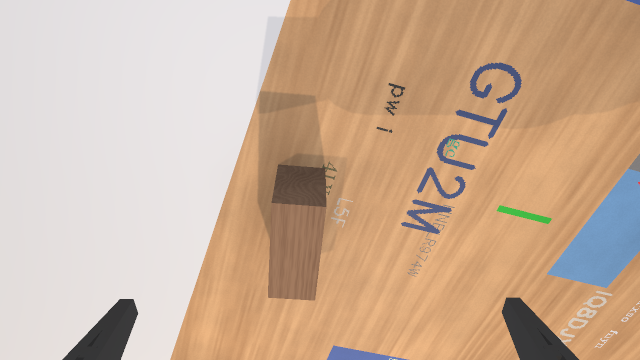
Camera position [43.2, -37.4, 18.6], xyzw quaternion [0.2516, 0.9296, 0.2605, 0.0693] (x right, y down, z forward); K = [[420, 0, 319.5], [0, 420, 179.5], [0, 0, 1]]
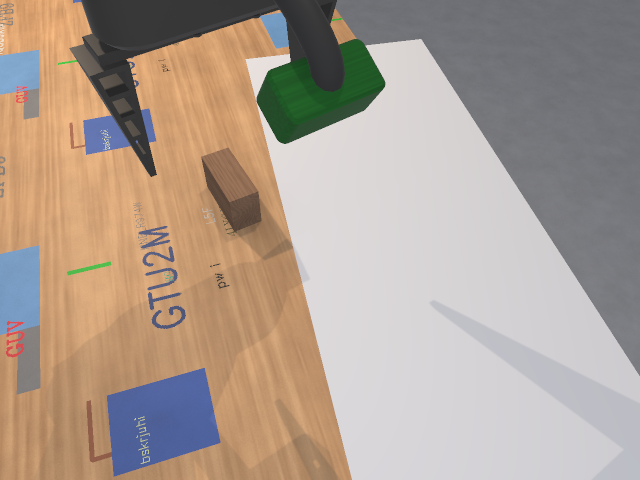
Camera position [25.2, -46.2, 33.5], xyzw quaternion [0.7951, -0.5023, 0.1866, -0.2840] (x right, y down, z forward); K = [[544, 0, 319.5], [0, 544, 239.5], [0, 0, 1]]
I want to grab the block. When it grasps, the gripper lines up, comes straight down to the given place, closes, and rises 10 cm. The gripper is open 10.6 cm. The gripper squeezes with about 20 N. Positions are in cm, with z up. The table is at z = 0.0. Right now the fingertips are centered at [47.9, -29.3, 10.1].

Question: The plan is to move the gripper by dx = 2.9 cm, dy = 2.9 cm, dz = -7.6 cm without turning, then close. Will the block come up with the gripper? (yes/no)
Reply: yes
